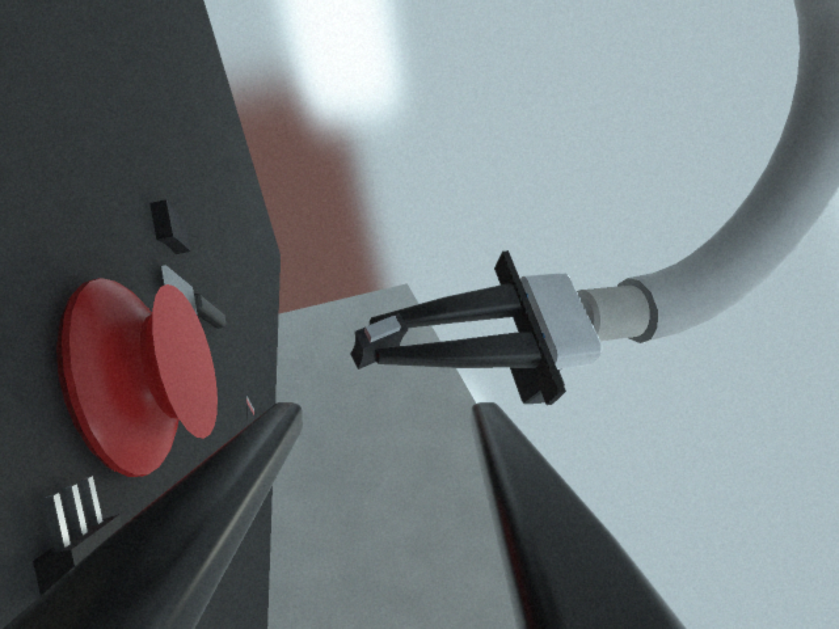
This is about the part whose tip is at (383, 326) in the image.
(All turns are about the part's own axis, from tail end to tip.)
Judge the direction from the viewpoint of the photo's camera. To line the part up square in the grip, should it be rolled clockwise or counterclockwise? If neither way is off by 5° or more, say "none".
clockwise

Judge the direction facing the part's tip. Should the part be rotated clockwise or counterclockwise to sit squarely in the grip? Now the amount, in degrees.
17° clockwise

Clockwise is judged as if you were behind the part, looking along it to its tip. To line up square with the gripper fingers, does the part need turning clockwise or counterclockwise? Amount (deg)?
17° counterclockwise

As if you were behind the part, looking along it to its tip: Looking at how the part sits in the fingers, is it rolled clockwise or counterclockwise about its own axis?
clockwise
